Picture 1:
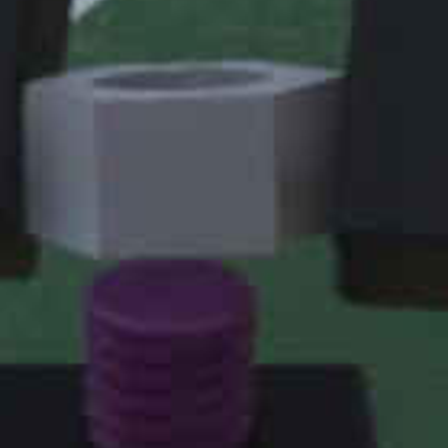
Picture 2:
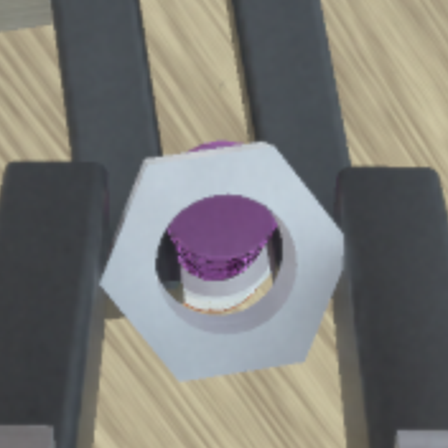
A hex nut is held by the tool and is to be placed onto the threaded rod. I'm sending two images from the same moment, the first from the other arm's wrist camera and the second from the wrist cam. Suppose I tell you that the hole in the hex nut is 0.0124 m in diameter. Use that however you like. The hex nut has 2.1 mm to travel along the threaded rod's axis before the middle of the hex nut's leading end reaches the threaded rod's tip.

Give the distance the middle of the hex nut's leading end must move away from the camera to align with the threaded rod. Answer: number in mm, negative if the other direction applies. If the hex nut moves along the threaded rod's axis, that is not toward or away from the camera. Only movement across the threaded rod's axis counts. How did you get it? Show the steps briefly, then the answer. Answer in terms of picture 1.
Leading end at x=185, y=229, threaded rod at x=170, y=288
Gap along the axis ≈ 2.1 mm
Pushed straight on, it lands at x=184, y=258
Its miss has a component of 30.1 px farther from the camera
Scale that way ≈ 6.04 px/mm
Offset = 30.1 / 6.04 = 5.0 mm
So: -5.0
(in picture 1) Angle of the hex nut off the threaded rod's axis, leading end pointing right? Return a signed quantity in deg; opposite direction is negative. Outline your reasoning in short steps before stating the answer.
Leading end at x=185, y=229
10 mm back along its center line: x=181, y=82
If it were straight, that would be at x=186, y=88
The difference has a component of 5.6 px left
At about 15.02 px/mm, that's 5.6 / 15.02 = 0.4 mm
Its back end leans asin(0.4 / 10) = 2° that way, so its leading end points right
So: 2
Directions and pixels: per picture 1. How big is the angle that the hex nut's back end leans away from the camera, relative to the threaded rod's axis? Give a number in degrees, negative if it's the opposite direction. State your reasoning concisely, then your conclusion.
If it were straight, the hex nut would be seen about 67° from end-on
It's seen about 79° from end-on
Its back end leans 79 - 67 = 12° farther from the camera, so its leading end points closer to the camera
So: 12
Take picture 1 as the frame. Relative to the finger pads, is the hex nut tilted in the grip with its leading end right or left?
Right
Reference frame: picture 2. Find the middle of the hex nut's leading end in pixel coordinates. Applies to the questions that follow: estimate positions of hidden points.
x=217, y=250
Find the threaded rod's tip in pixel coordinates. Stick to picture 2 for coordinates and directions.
x=220, y=199
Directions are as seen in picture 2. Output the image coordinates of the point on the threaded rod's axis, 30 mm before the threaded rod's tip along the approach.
x=226, y=157
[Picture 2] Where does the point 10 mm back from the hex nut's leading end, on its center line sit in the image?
x=226, y=264
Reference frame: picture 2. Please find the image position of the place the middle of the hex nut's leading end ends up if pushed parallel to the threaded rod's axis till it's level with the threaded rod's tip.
x=217, y=252
